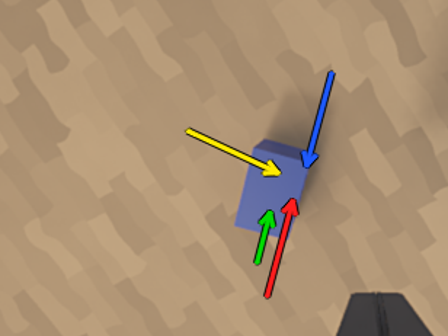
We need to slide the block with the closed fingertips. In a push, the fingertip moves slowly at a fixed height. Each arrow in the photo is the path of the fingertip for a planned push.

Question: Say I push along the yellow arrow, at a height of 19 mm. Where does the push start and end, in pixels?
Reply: From (188, 131) to (277, 172)

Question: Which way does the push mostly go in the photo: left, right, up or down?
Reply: right

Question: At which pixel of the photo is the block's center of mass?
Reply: (275, 187)

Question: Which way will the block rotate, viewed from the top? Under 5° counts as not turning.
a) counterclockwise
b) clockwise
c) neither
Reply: b
